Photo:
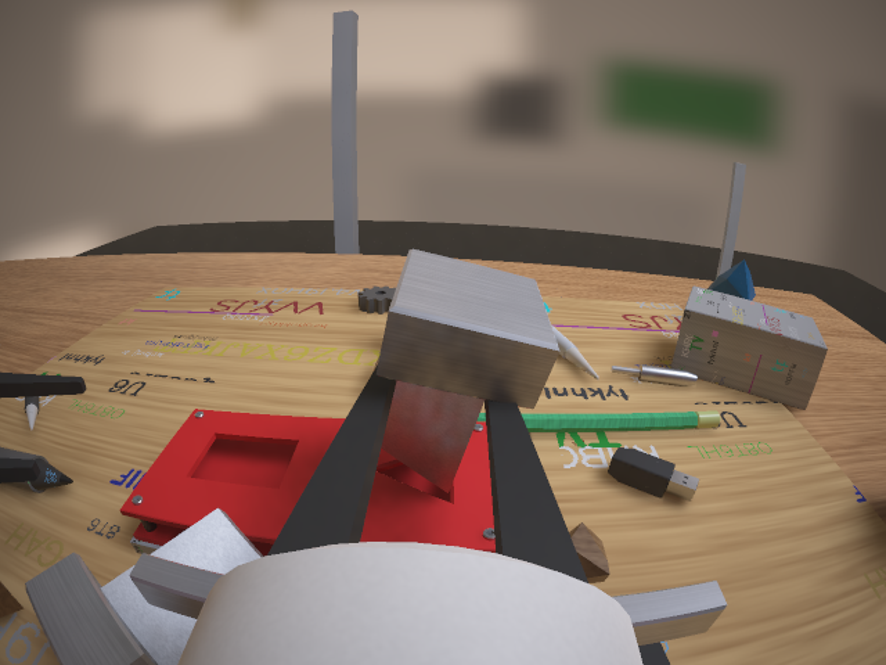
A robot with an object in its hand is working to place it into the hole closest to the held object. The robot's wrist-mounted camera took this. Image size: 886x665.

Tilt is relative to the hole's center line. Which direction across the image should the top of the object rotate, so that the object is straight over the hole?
Left
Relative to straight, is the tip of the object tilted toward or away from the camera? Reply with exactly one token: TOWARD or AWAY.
AWAY
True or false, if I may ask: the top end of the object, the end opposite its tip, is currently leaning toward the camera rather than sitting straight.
True
